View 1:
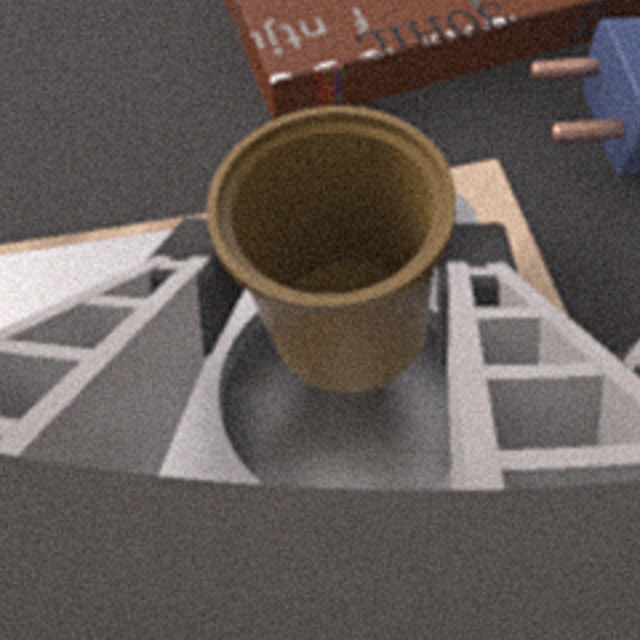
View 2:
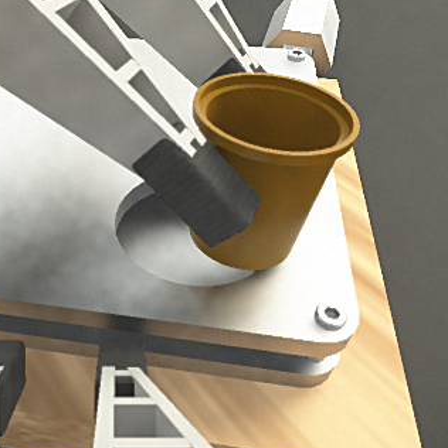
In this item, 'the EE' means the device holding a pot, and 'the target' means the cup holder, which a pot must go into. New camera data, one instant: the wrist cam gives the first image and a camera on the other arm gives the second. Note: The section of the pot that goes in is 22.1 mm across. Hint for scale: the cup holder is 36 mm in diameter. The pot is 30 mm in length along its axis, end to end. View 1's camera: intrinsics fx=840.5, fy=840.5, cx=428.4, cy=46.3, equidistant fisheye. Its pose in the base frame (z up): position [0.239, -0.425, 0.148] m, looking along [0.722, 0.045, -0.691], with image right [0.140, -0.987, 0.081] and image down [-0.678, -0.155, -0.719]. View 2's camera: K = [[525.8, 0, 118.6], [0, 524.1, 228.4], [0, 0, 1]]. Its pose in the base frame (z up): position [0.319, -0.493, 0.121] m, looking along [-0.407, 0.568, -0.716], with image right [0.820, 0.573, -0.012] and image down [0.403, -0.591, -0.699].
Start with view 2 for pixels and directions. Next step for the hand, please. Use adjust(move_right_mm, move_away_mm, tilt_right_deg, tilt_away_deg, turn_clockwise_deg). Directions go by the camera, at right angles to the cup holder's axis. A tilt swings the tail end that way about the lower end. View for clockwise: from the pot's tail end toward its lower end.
adjust(-10.0, 2.0, -2, -4, 0)
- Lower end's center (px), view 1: [349, 323]
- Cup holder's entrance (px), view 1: [347, 390]
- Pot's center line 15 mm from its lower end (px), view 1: [340, 267]
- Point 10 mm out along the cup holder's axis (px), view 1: [347, 361]
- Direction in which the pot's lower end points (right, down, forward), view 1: [0.00, 0.74, 0.67]
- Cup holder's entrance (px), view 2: [195, 222]
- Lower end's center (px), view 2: [240, 232]
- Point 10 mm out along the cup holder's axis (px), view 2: [199, 188]
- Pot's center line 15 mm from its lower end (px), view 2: [256, 176]
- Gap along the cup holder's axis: 1.1 mm
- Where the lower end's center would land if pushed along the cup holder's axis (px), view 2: [239, 236]
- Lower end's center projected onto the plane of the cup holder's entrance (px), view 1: [349, 326]
